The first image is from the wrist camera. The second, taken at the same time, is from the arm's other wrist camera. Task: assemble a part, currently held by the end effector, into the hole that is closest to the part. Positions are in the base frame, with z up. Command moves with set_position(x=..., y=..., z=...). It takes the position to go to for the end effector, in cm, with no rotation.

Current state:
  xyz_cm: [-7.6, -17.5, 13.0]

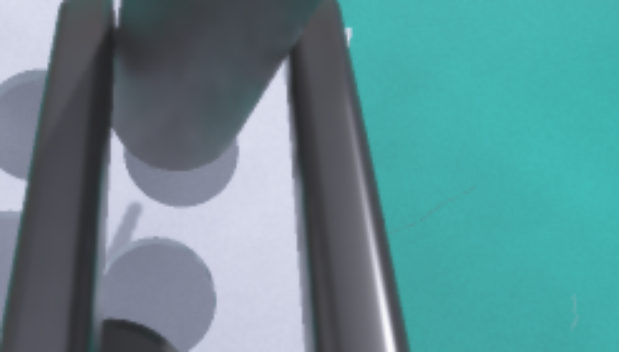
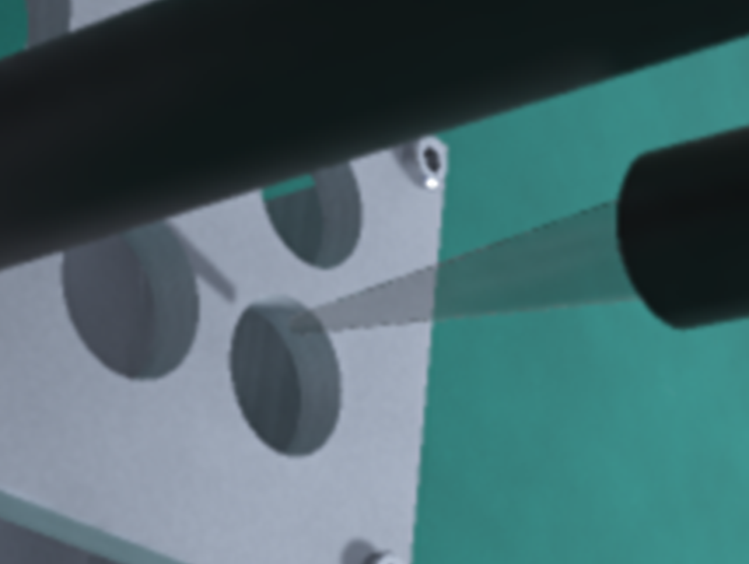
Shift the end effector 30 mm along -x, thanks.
set_position(x=-10.6, y=-17.5, z=13.0)
